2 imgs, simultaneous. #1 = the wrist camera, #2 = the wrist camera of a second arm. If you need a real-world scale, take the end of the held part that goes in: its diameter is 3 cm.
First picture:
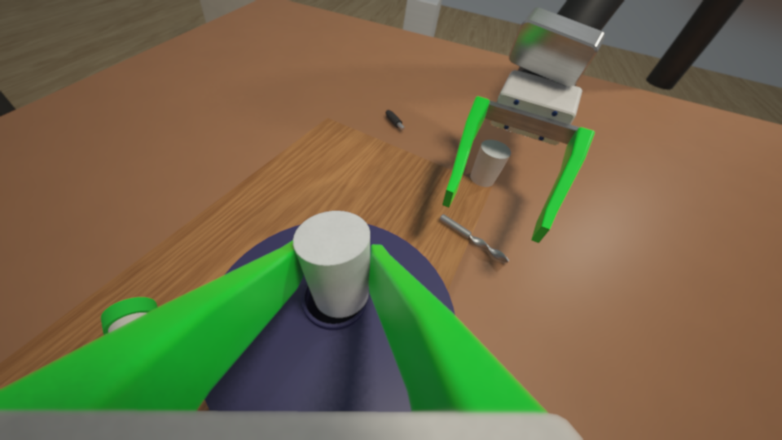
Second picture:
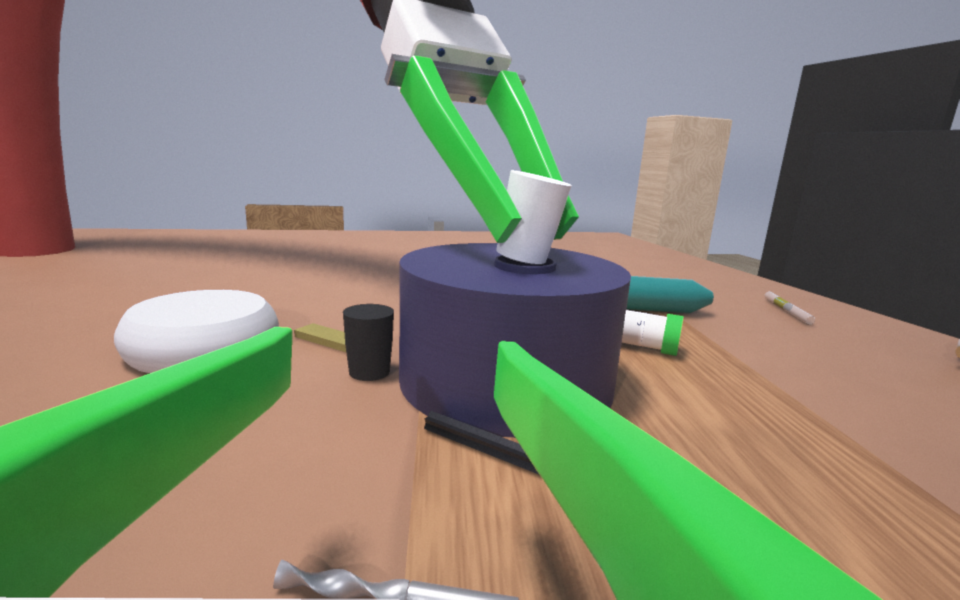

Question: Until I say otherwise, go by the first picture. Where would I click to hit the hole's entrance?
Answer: [335, 295]
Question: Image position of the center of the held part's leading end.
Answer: [341, 293]
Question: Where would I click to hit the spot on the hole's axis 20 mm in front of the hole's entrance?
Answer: [335, 275]
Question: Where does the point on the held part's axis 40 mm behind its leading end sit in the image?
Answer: [332, 238]
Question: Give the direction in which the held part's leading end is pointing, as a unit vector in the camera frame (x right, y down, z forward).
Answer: [-0.01, 0.74, 0.67]
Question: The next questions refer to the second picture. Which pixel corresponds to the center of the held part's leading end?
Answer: [520, 255]
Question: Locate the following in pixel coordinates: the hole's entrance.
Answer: [525, 259]
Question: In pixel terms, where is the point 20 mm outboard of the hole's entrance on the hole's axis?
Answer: [528, 222]
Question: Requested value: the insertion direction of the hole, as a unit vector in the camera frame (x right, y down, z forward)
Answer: [-0.05, 0.96, 0.29]
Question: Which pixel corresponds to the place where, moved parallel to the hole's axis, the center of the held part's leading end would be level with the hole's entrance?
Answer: [520, 260]
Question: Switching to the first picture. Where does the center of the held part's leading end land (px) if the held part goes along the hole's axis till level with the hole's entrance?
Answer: [341, 295]
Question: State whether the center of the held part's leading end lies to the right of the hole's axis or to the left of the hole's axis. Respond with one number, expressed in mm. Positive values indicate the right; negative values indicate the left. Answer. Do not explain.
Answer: 3.4
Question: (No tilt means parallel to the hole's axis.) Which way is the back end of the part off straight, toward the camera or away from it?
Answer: Away from the camera, by 7°.
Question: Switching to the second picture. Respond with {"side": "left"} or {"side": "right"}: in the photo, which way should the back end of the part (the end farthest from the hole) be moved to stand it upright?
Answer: {"side": "left"}
